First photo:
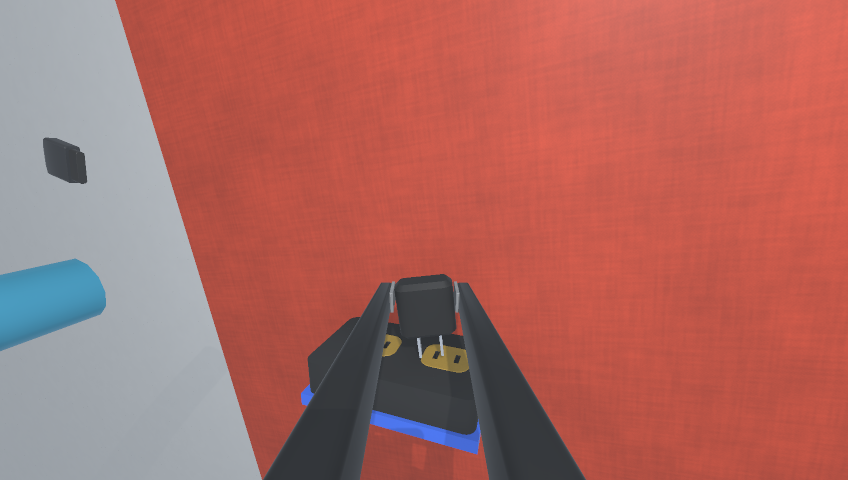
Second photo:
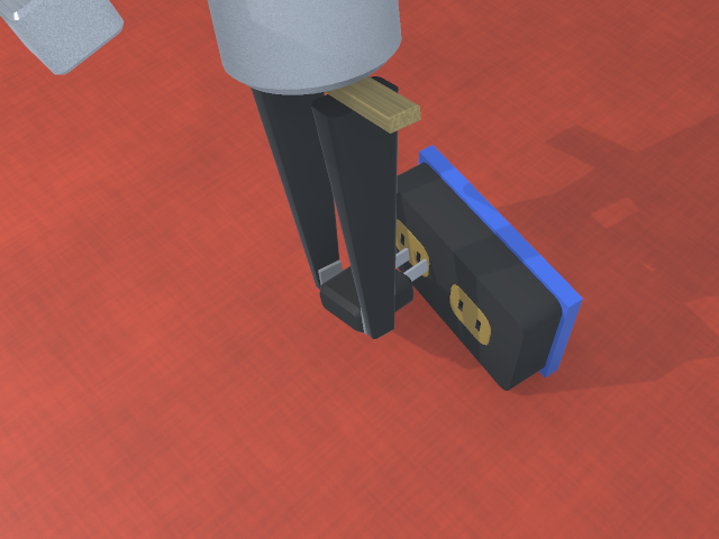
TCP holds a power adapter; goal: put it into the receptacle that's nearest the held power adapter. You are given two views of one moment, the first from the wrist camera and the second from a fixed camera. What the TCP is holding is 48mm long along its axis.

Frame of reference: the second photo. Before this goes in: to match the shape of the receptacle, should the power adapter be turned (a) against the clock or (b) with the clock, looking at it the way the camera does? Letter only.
b
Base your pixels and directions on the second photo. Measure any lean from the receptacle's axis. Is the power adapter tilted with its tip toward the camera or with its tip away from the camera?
It's tilted 6.5° with its tip away from the camera.
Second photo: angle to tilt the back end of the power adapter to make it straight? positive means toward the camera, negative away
-6.5°
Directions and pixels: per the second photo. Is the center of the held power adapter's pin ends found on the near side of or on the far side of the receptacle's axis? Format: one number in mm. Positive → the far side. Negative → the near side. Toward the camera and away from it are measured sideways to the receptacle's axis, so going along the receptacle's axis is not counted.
-6.8
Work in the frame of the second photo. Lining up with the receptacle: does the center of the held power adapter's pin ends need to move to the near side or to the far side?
far side
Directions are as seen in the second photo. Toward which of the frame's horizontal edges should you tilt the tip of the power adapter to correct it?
Toward the bottom edge
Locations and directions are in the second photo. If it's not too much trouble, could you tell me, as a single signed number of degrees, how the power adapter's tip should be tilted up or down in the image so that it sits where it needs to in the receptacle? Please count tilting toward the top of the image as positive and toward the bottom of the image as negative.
-3.9°
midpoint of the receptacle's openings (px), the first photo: [446, 357]
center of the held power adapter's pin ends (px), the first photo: [431, 354]
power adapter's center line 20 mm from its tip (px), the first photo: [428, 324]
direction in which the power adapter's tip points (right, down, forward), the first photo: [0.11, 0.95, 0.29]
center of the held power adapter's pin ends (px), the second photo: [417, 258]
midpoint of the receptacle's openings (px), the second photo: [410, 248]
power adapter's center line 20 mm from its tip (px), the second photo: [385, 280]
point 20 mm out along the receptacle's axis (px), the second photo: [375, 267]
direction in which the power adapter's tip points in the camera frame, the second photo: [0.76, -0.49, 0.43]
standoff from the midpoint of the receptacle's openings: 2.1 mm
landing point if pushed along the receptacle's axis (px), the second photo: [421, 256]
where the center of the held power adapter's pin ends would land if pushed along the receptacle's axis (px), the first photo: [431, 357]
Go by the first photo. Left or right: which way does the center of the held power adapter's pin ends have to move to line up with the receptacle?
right
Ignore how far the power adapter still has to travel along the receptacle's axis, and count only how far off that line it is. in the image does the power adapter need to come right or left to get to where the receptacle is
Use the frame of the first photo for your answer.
right
